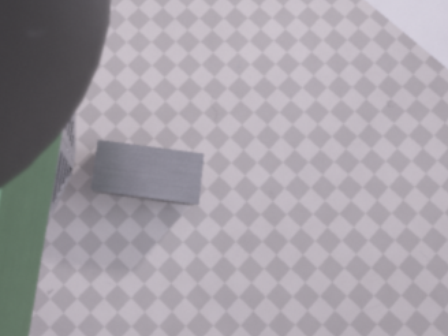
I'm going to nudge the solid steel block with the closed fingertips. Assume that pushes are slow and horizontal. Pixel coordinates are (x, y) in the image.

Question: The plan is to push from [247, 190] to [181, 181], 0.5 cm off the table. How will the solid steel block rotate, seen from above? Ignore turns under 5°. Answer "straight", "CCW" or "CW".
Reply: straight
